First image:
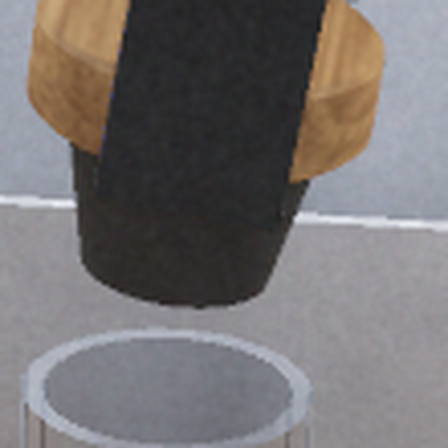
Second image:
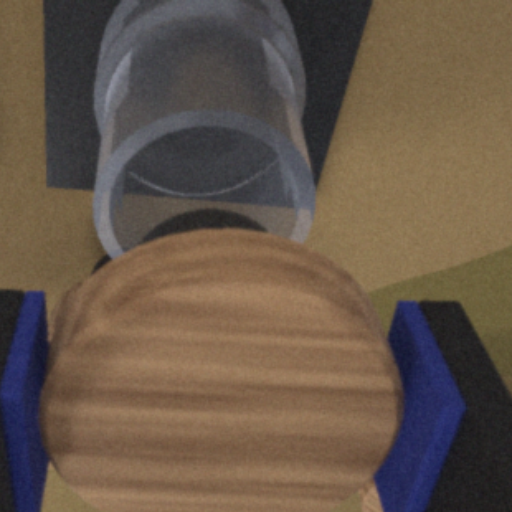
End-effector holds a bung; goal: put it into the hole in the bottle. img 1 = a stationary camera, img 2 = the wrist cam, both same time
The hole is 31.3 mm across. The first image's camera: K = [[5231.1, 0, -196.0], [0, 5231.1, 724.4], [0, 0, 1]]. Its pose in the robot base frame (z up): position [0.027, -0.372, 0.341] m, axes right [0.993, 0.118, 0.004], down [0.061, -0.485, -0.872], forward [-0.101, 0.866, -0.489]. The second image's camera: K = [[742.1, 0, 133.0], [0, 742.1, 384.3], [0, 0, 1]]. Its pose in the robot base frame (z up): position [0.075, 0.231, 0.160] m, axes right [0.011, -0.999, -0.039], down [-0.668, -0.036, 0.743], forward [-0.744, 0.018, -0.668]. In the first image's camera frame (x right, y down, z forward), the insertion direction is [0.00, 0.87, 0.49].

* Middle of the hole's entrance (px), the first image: [167, 390]
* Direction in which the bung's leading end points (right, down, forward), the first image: [-0.10, 0.86, 0.51]
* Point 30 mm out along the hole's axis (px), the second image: [208, 341]
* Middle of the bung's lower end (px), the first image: [174, 266]
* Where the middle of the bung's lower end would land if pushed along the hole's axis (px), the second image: [203, 212]
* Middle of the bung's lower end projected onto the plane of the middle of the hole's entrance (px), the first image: [169, 390]
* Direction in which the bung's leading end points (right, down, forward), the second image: [0.03, -0.67, 0.74]
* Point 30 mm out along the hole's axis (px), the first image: [176, 169]
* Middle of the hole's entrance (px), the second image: [203, 213]
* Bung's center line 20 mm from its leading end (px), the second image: [212, 366]
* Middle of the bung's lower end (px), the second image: [206, 279]
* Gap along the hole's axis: 17.0 mm

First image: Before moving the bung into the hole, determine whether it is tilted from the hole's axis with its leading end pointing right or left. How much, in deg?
5.8° left
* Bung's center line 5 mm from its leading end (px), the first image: [180, 229]

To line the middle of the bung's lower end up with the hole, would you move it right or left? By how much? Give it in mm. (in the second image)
0.1 mm left
